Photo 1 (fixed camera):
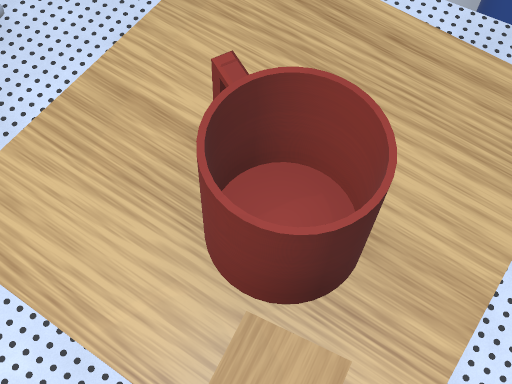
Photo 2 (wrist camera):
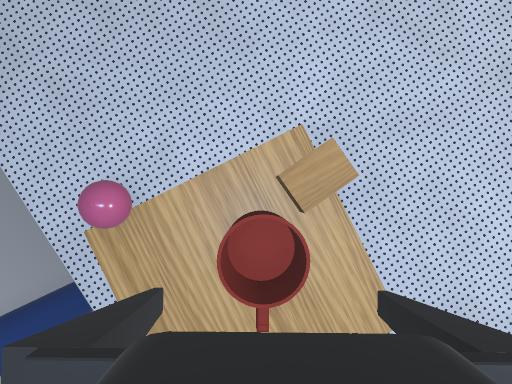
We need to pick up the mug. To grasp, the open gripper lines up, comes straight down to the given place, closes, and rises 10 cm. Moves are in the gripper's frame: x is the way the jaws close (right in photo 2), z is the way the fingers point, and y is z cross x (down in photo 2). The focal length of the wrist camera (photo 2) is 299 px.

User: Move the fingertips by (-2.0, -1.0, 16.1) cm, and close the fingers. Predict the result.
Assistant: A finger hits the mug on the way in.

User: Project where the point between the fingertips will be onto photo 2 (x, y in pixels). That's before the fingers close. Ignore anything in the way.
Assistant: (242, 237)

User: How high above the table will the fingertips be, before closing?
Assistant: 4.5 cm
